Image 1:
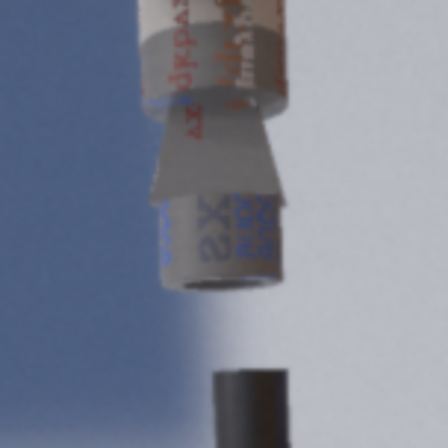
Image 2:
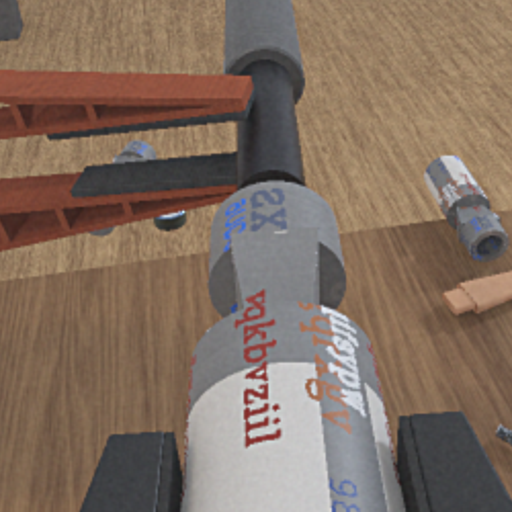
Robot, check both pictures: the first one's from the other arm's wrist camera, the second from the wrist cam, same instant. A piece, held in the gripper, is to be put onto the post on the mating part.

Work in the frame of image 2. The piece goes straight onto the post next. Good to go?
Not yet. Move the piece 3.7 mm away from the camera. Then guide it straight on.
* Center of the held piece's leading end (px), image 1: (222, 284)
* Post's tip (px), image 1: (249, 370)
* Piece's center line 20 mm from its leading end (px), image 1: (217, 155)
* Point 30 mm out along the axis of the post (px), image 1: (241, 177)
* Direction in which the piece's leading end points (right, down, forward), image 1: [0.04, 1.00, 0.08]
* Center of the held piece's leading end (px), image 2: (273, 232)
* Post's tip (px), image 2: (272, 199)
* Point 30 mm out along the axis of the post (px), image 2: (280, 326)
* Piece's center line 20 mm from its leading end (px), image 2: (280, 327)
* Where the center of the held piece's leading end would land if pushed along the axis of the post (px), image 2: (270, 181)
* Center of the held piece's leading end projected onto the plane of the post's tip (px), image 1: (226, 371)
